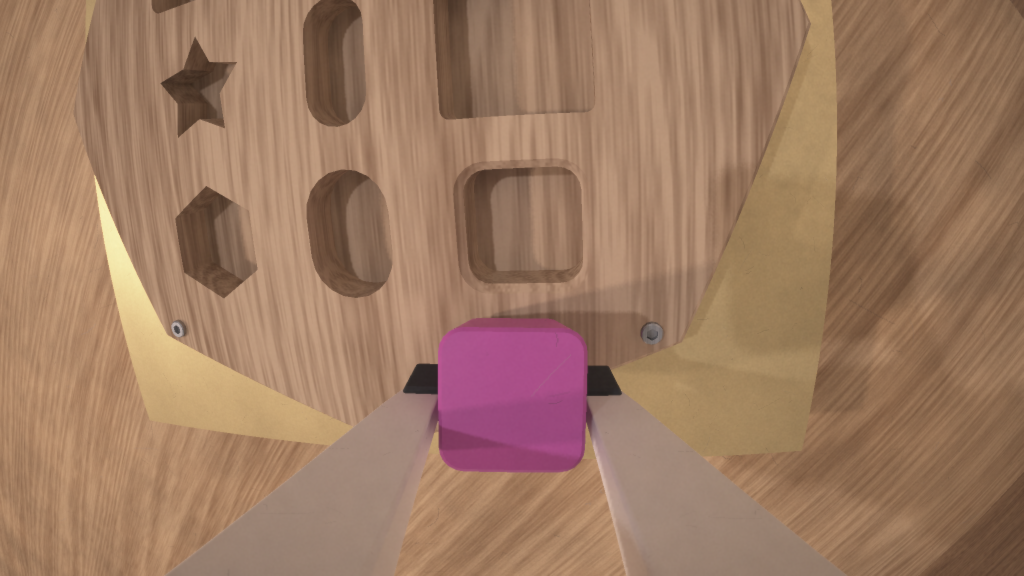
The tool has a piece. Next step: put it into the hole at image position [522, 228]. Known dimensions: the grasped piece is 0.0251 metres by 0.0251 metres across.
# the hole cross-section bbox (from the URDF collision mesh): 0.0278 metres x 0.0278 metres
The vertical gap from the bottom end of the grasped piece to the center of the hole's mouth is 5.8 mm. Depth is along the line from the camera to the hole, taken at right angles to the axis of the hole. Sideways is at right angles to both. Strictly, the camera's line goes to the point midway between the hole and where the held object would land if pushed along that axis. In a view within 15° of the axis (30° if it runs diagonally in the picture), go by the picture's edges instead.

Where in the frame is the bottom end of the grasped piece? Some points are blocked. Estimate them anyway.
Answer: (512, 370)

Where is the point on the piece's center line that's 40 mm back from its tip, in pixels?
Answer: (512, 402)

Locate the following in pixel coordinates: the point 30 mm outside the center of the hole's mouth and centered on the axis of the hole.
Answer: (502, 258)

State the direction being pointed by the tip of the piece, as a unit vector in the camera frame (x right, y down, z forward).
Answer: [0.00, 0.02, 1.00]

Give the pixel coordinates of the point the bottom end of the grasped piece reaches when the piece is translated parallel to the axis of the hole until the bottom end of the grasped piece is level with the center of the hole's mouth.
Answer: (515, 360)

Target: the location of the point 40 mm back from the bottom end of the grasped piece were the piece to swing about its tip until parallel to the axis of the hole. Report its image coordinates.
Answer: (482, 465)

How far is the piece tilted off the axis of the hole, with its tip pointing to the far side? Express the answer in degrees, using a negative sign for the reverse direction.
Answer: 19

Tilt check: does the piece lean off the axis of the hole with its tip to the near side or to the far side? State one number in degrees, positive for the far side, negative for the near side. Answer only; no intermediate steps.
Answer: 19

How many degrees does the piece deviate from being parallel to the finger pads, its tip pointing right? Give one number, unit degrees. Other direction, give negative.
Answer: 0

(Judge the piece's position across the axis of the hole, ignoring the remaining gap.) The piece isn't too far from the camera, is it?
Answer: Yes, it is.

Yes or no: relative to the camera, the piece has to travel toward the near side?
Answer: Yes

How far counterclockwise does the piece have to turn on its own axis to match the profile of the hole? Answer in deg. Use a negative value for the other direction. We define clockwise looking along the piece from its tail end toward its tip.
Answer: 2

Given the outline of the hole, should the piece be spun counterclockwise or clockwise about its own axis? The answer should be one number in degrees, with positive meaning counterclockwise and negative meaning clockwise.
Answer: 2
